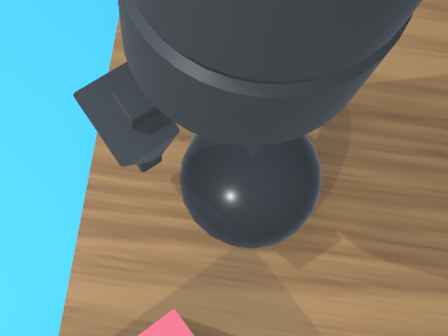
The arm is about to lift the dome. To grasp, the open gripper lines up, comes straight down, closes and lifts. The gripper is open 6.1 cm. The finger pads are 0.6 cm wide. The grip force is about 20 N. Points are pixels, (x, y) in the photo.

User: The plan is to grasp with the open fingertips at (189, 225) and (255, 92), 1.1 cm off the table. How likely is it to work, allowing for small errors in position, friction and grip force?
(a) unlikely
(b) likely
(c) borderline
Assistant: c
